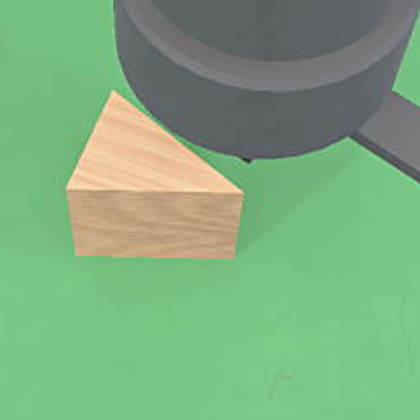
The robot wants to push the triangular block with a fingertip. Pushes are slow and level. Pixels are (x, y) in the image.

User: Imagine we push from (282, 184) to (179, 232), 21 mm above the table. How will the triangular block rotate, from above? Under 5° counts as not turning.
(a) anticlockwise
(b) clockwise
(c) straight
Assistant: b
